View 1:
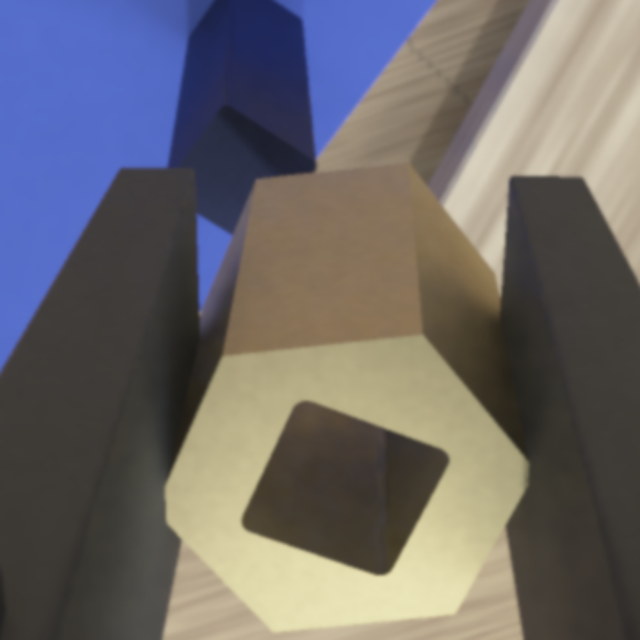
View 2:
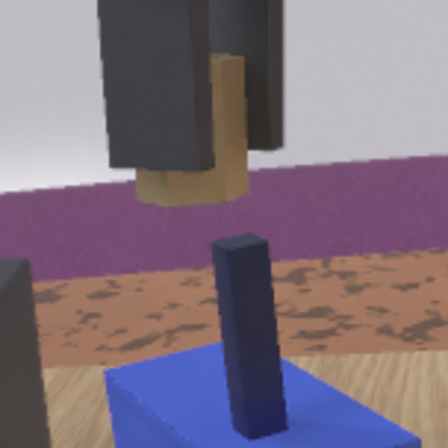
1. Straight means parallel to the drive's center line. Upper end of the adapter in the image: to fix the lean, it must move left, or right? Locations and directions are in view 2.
left
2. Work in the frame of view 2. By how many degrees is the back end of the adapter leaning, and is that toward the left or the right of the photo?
3°, toward the right.
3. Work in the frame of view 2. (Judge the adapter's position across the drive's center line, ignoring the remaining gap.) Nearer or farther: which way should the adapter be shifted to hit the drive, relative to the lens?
Farther
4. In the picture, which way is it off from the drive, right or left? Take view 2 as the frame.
left
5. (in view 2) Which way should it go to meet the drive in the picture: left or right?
Right
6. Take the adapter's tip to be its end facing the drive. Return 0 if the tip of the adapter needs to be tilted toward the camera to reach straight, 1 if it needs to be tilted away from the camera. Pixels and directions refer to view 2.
1
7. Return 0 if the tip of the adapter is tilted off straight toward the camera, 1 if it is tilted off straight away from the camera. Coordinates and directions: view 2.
0
